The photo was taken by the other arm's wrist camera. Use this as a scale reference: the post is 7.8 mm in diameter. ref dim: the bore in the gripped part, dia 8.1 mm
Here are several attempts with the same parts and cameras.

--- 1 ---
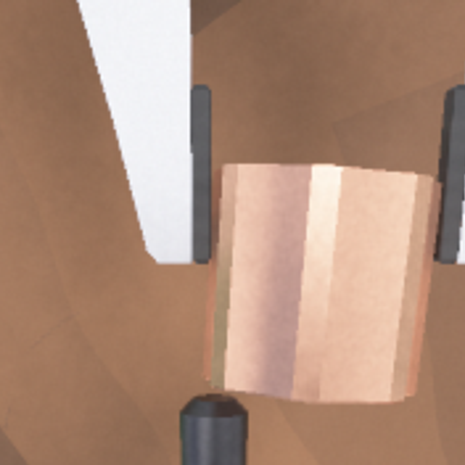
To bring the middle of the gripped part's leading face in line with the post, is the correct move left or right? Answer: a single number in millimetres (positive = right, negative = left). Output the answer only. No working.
-10.6
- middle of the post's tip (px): (214, 397)

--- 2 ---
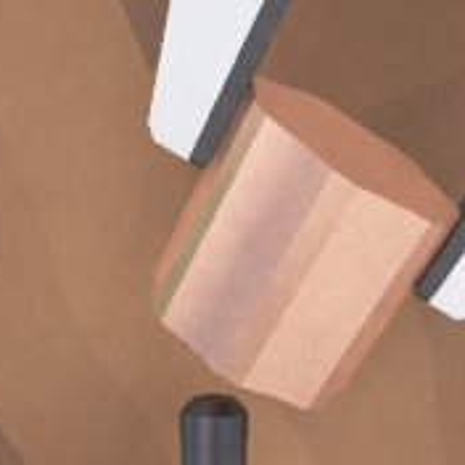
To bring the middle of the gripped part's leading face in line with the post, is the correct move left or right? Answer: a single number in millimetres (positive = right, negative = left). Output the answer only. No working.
-3.6
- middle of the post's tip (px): (214, 397)

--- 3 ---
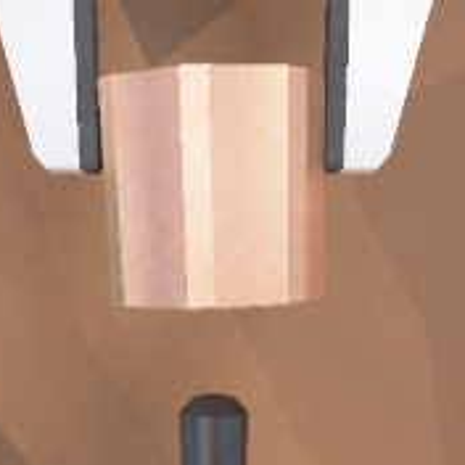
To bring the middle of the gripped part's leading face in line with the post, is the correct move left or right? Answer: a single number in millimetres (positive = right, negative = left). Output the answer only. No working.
-0.1
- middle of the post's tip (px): (214, 397)

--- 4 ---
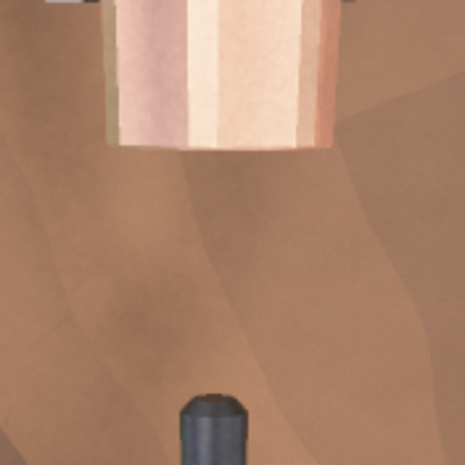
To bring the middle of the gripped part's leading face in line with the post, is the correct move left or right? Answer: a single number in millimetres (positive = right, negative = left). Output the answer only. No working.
-0.3
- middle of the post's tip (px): (214, 397)

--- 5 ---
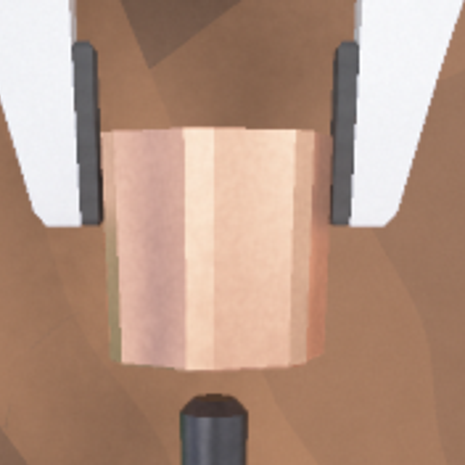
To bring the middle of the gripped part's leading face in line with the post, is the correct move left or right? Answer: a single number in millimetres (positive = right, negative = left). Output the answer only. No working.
0.0
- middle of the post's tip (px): (214, 397)

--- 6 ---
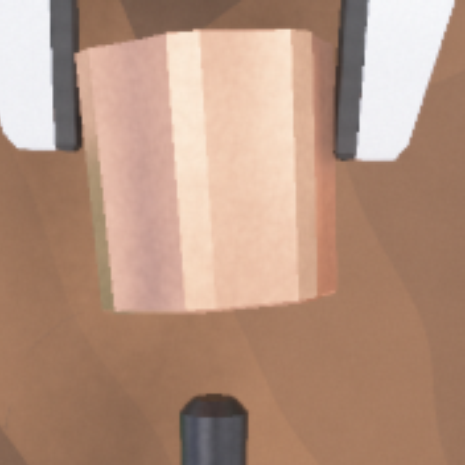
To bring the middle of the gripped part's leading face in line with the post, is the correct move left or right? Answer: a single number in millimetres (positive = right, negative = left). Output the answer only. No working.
-0.2
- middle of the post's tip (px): (214, 397)

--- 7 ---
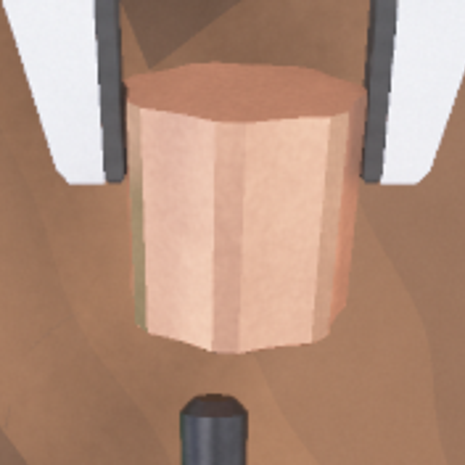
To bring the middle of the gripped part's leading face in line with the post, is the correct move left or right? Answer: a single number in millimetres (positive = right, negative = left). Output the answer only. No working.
-2.5
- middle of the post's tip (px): (214, 397)

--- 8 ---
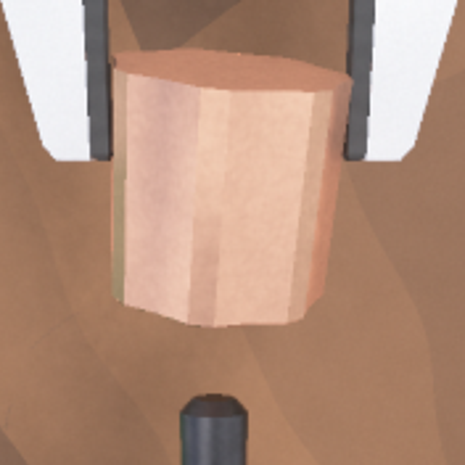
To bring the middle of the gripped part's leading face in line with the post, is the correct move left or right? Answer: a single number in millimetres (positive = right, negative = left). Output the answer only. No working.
-0.1
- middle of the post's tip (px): (214, 397)
